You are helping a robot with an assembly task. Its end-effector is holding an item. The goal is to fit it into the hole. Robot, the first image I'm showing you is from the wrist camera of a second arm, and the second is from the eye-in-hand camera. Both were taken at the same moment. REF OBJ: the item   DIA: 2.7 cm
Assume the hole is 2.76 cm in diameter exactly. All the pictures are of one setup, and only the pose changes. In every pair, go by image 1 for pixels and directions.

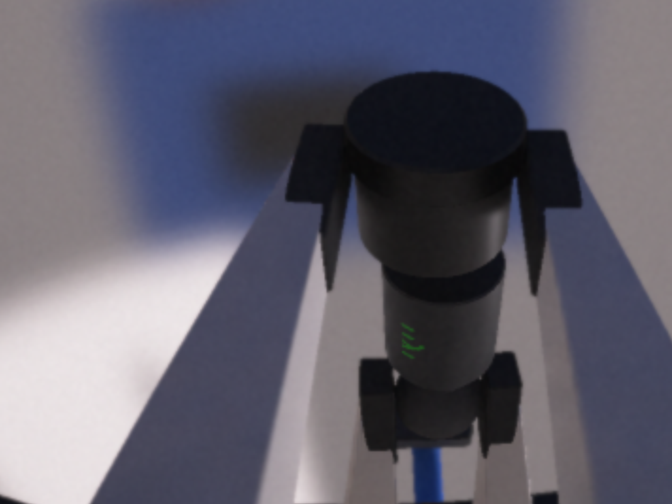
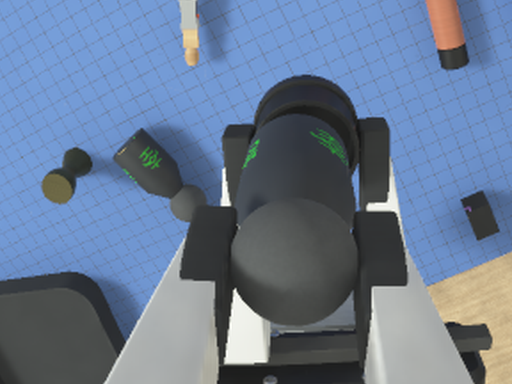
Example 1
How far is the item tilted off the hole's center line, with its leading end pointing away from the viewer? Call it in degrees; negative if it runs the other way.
0.0
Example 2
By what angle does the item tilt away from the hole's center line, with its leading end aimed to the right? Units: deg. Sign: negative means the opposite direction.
0.0
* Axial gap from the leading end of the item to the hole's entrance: 10.7 mm

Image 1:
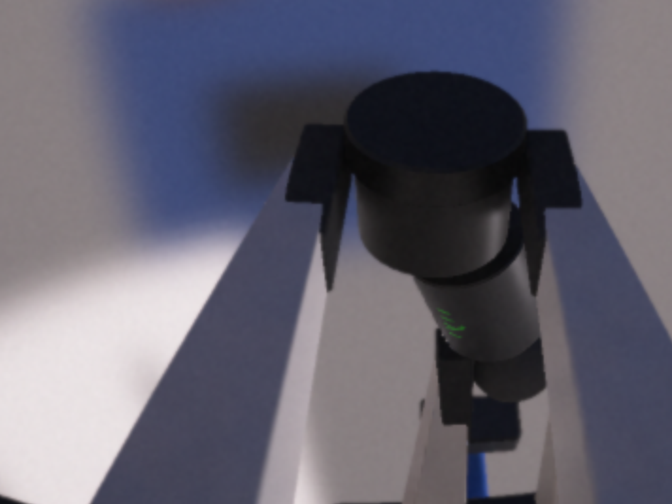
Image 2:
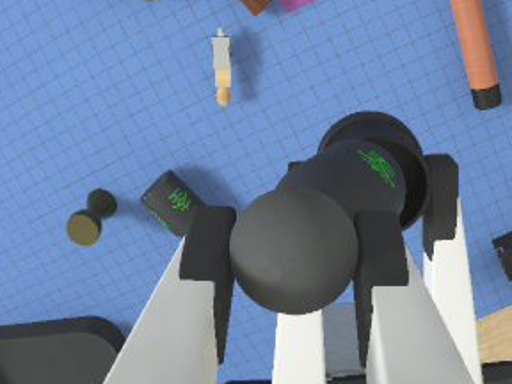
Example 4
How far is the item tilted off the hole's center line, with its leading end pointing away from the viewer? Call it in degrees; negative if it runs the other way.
-6.9
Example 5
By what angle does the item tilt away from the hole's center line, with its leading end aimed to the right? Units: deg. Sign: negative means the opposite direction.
-16.7
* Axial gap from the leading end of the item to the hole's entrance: 4.5 mm
